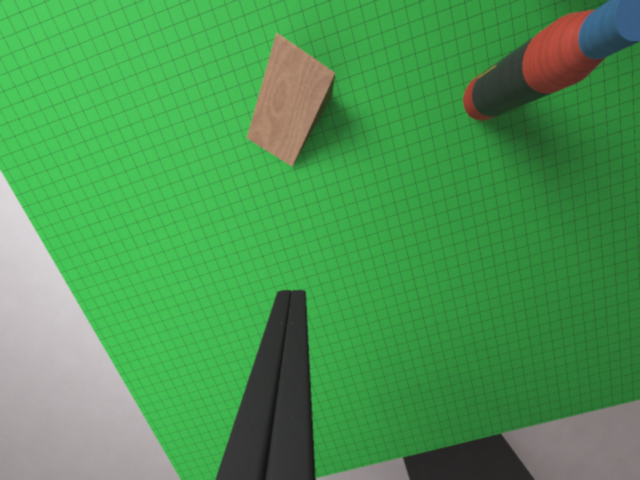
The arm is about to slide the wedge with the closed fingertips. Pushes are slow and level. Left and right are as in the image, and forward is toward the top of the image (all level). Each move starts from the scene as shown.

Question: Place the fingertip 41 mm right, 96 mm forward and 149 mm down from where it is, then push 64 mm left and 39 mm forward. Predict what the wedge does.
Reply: It slides, and turns clockwise by about 35° (seen from above).

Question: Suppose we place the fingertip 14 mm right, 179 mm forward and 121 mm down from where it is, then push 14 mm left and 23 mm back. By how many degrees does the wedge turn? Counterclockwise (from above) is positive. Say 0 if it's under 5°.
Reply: 0

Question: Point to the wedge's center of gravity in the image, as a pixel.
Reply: (293, 100)

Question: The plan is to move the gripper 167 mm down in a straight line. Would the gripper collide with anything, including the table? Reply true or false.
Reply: true

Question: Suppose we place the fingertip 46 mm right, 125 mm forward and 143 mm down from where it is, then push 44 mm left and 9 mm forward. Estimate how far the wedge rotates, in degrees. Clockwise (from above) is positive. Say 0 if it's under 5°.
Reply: 0

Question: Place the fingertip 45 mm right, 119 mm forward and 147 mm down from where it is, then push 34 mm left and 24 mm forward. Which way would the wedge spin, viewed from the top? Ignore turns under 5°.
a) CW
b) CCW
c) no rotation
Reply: b
